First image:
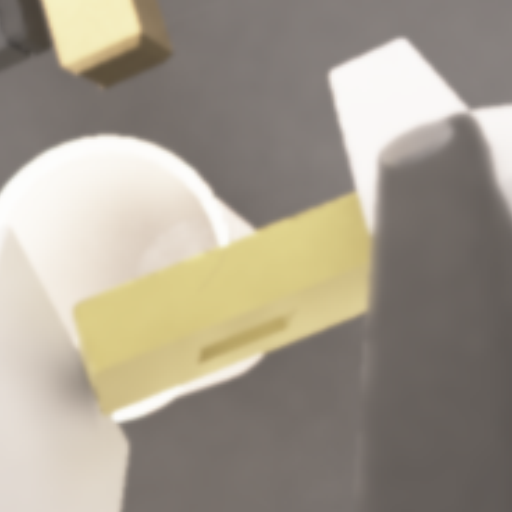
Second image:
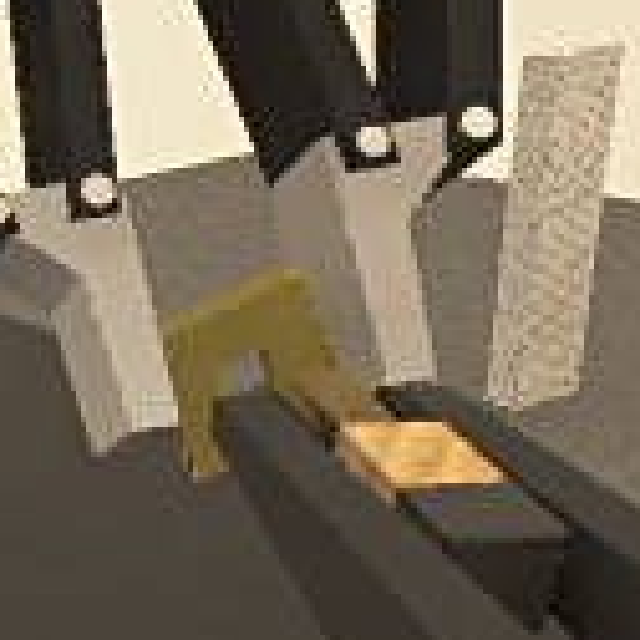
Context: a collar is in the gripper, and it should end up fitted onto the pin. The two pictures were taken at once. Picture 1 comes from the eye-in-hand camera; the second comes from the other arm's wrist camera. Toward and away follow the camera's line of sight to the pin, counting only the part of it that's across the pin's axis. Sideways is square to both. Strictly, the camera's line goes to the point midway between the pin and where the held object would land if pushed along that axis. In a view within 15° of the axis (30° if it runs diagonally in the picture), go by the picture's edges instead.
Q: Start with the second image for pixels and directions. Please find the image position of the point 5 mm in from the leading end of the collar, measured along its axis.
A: [235, 370]
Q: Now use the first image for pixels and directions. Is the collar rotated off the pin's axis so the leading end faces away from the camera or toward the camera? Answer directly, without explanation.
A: Toward
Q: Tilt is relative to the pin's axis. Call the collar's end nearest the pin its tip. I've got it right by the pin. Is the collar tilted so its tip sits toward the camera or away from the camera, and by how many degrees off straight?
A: Tip toward the camera, 4°
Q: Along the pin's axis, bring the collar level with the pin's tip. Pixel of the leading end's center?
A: [161, 80]
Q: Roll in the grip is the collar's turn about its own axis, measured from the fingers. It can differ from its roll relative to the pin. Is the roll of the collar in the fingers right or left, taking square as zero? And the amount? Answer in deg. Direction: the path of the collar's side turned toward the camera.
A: Right, 17 deg
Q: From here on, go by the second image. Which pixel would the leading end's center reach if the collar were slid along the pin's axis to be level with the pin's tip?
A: [295, 431]
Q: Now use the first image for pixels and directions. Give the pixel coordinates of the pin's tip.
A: [121, 67]
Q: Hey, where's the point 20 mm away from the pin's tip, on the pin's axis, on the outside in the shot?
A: [191, 302]
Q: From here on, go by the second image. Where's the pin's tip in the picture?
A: [308, 390]
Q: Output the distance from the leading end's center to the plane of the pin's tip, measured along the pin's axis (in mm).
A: 17.5 mm
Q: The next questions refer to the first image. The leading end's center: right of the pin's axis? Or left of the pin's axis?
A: Right
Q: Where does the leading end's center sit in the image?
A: [221, 277]
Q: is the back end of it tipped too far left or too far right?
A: right
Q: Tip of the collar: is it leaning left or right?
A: Left.
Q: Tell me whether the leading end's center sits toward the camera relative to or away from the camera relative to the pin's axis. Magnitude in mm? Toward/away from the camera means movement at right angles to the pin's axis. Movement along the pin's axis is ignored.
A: Away, 5.5 mm
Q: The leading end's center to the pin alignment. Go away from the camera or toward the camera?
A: Toward
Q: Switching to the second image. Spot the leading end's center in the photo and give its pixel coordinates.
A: [249, 380]
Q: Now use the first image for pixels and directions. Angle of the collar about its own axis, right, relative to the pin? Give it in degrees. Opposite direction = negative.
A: 24
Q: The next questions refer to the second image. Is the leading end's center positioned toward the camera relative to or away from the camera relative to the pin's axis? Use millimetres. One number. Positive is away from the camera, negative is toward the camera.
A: 3.8
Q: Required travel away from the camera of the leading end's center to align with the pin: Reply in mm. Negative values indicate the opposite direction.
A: -3.8
